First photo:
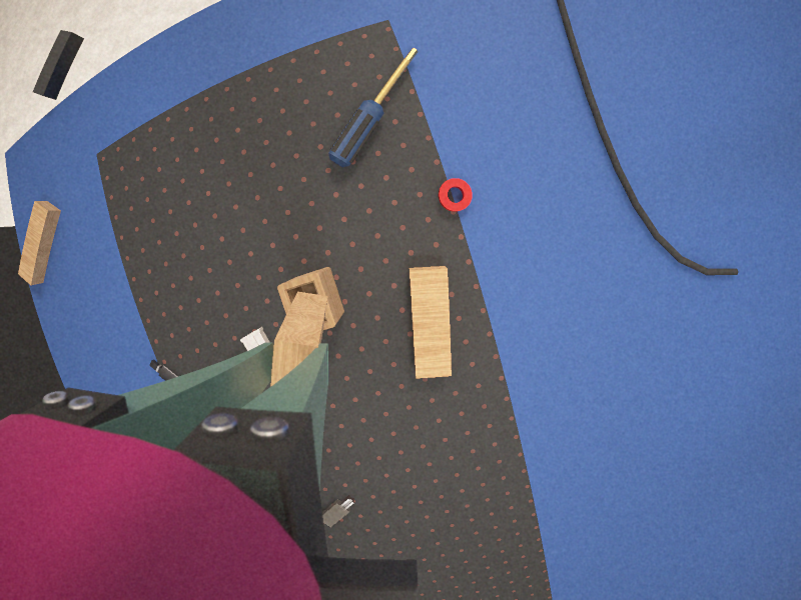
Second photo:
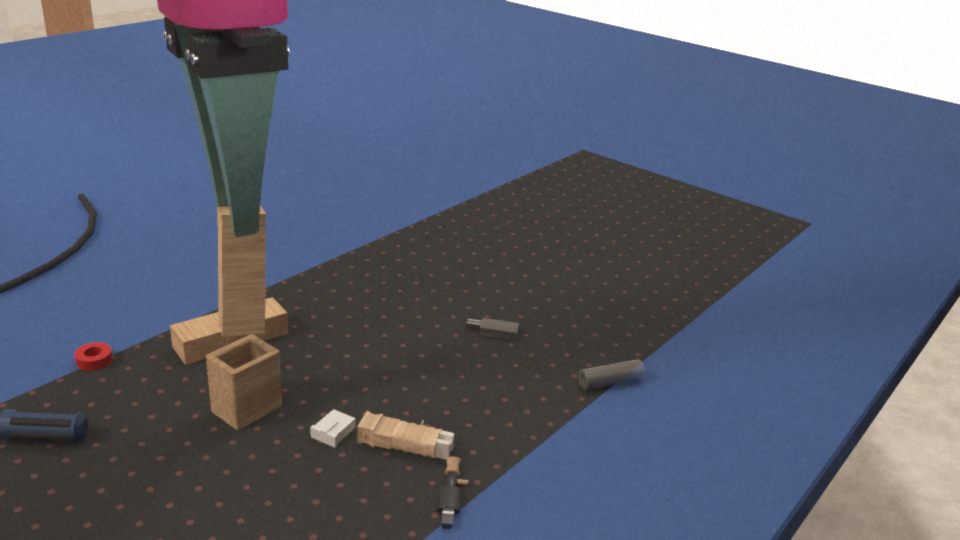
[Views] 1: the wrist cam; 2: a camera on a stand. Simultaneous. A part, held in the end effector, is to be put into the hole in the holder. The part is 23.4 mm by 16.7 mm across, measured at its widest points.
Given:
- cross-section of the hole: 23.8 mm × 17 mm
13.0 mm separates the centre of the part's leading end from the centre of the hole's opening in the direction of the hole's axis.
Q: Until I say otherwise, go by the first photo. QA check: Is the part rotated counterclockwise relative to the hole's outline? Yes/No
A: No
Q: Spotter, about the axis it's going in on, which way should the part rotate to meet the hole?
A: Counterclockwise
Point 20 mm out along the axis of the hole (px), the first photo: (297, 313)
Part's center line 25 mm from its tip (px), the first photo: (305, 329)
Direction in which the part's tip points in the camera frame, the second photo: [-0.09, 0.94, 0.32]
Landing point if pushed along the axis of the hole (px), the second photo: (243, 348)
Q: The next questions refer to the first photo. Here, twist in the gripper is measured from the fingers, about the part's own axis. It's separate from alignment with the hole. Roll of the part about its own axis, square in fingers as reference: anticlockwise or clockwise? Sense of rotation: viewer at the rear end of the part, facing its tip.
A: Clockwise
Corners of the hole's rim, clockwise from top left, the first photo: (286, 291), (313, 282), (326, 321), (299, 329)
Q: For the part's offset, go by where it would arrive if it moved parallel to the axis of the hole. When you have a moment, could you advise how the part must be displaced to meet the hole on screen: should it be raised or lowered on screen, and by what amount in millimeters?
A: Raised, 2.1 mm
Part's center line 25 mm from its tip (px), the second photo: (241, 288)
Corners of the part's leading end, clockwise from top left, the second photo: (218, 325), (259, 322), (265, 333), (222, 336)
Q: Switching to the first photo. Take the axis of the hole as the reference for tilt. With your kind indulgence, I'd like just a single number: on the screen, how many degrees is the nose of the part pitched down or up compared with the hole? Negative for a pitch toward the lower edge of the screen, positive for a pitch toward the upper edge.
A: +6°
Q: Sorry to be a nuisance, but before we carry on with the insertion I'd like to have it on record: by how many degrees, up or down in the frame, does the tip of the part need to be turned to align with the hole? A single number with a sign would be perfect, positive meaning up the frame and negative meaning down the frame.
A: -6°
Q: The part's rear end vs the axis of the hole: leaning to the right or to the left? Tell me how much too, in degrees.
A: 7° right
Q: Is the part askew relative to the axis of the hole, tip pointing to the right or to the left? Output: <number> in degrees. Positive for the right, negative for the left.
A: -7
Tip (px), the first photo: (310, 314)
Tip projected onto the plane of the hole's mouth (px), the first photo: (314, 309)
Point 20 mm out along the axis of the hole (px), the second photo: (240, 324)
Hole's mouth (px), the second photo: (242, 353)
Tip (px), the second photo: (241, 329)
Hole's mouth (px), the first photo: (306, 306)
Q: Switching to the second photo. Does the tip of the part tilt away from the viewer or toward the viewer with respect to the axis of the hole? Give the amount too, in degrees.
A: 8° toward
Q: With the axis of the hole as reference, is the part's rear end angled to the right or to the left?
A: Right
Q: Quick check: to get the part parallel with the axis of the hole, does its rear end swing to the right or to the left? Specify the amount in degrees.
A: 4° left
